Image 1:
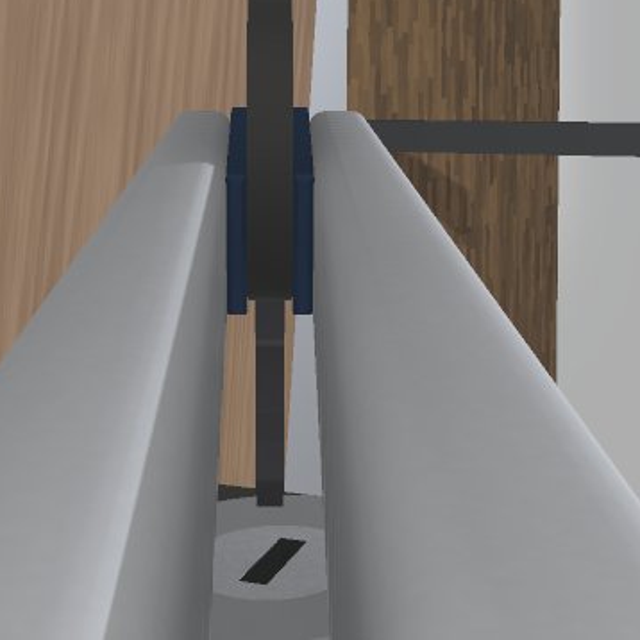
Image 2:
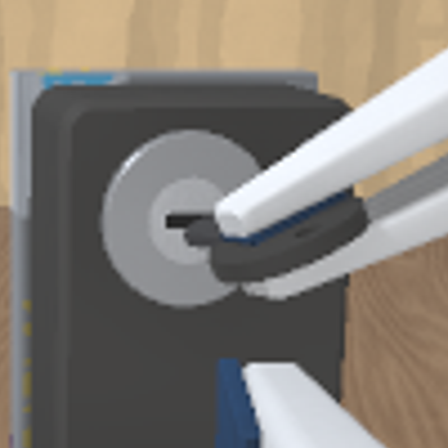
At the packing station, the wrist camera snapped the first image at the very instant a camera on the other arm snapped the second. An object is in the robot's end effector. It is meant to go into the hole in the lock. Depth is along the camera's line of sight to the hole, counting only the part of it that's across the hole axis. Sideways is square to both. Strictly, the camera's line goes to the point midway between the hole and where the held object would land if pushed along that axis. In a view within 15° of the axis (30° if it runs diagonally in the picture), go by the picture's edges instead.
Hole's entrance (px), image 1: (273, 560)
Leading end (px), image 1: (269, 498)
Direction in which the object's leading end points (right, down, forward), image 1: [0.00, 0.95, 0.32]
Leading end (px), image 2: (199, 227)
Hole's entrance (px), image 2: (190, 221)
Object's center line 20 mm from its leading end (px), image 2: (252, 234)
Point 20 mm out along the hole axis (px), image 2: (225, 241)
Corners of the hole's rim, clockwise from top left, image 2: (165, 214), (216, 212), (216, 228), (164, 229)
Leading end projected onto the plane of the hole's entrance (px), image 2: (190, 221)
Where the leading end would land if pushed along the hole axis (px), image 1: (273, 560)
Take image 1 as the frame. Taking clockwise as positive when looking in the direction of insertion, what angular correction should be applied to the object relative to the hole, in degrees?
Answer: 23°
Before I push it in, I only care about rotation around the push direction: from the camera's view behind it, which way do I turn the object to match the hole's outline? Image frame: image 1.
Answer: Clockwise
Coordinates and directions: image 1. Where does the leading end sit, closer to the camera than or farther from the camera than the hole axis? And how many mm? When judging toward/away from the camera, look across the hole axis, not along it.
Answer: 0.0 mm
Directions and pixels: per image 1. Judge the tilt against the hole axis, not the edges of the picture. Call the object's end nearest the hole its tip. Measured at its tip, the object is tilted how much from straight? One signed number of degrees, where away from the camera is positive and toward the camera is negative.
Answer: +10°
